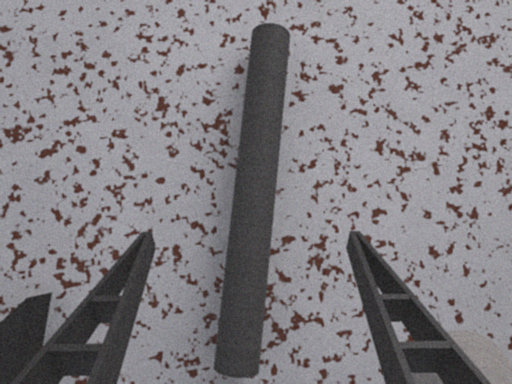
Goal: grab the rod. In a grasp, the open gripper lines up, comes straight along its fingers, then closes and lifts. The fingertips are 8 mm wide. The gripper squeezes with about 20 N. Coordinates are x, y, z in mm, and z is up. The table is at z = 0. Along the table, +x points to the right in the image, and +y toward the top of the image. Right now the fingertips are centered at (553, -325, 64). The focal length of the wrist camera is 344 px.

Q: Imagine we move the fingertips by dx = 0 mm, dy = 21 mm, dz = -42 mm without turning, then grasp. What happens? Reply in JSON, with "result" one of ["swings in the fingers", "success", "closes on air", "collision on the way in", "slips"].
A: {"result": "slips"}

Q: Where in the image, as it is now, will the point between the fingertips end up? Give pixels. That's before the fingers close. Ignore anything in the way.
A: (250, 194)
